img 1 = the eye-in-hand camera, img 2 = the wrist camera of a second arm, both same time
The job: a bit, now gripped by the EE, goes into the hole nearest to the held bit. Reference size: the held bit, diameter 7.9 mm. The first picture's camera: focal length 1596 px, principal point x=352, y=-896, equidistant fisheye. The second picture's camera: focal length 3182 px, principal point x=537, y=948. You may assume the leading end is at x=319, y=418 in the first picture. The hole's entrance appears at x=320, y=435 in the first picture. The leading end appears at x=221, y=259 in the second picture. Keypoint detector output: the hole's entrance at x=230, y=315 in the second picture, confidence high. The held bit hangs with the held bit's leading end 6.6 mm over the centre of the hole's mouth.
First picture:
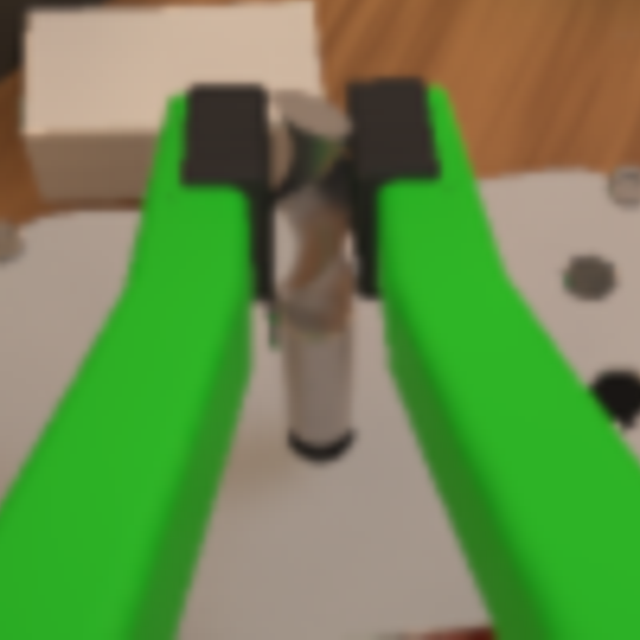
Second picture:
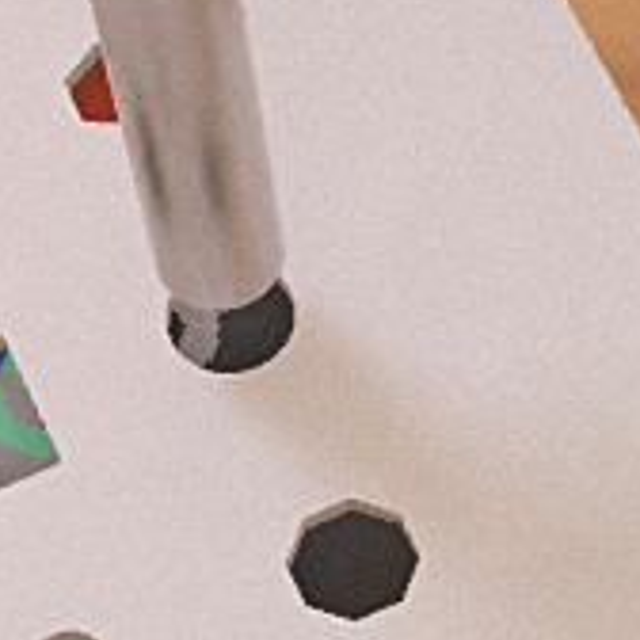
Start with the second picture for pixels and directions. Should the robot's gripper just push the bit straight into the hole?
Yes. It's lined up and straight, so guide it straight in.
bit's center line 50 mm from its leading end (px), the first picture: x=313, y=240
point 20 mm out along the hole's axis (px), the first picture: x=317, y=377
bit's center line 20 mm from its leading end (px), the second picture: x=180, y=64
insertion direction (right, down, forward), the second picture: [0.01, 0.32, 0.95]
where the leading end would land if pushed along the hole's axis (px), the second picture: x=232, y=314
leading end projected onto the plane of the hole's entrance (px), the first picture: x=320, y=435
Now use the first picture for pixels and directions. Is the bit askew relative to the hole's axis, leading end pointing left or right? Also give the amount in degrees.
0°
